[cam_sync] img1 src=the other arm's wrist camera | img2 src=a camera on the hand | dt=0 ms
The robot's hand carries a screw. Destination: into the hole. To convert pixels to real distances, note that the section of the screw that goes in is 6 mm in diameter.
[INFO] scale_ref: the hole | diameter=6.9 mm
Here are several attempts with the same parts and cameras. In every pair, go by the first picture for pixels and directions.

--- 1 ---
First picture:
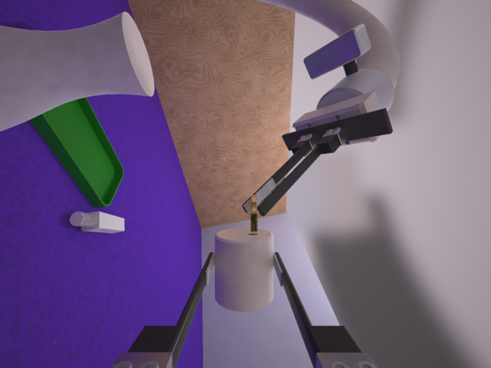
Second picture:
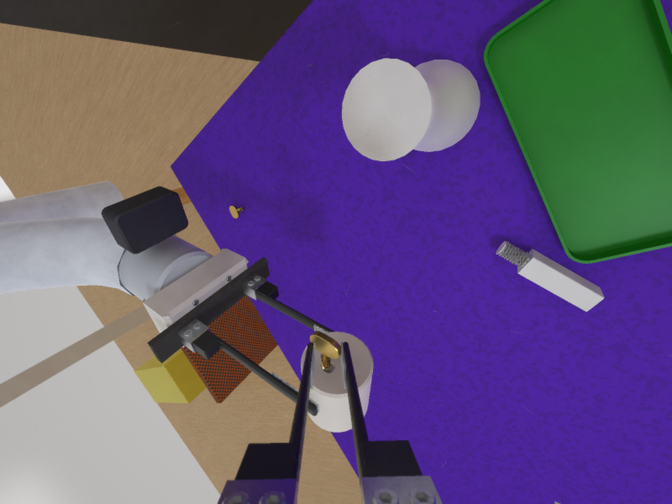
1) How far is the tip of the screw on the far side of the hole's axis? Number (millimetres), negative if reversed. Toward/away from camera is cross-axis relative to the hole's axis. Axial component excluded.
-1.4
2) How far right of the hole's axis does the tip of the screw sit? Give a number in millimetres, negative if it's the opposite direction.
1.2
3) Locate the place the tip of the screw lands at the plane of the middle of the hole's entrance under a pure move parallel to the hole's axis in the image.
(254, 234)

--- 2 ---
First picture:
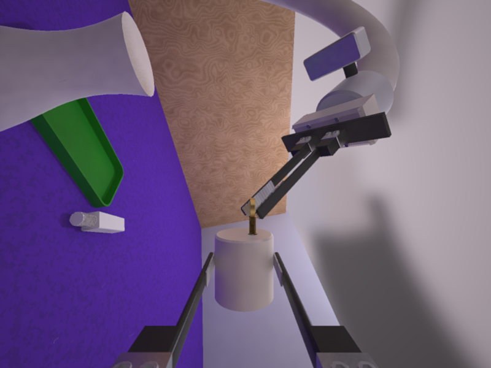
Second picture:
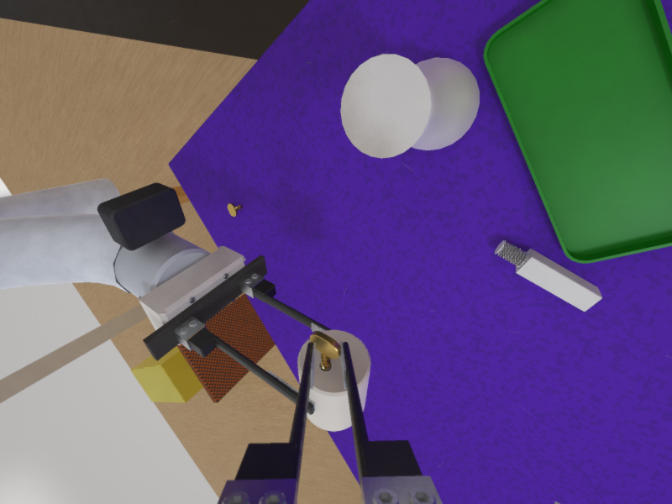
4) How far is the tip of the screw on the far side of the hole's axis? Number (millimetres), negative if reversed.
0.0
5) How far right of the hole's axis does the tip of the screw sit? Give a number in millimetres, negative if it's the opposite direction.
0.0
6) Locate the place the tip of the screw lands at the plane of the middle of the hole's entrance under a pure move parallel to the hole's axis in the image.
(252, 234)
